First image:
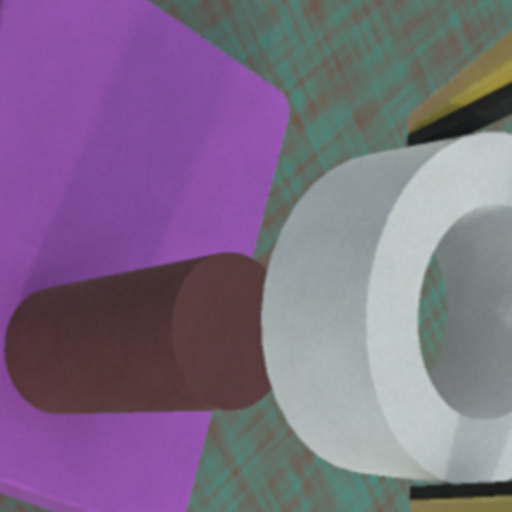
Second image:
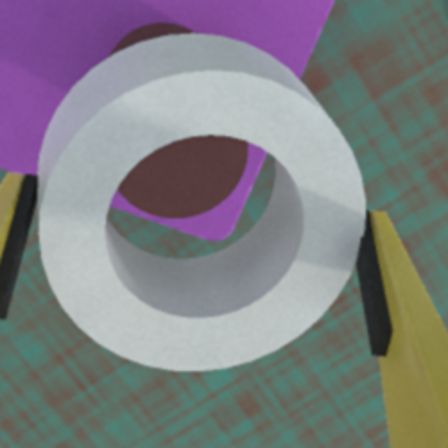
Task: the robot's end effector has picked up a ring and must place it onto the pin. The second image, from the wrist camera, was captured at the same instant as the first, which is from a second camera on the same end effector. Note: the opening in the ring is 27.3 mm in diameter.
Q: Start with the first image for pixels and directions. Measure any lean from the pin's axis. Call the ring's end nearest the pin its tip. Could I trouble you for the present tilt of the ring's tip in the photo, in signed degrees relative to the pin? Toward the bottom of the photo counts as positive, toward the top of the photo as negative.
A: -3.5°

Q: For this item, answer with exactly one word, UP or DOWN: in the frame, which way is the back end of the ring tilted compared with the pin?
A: DOWN

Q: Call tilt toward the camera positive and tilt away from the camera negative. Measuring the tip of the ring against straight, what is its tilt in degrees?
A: -3.0°

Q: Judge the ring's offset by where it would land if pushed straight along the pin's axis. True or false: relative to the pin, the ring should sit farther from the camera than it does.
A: False
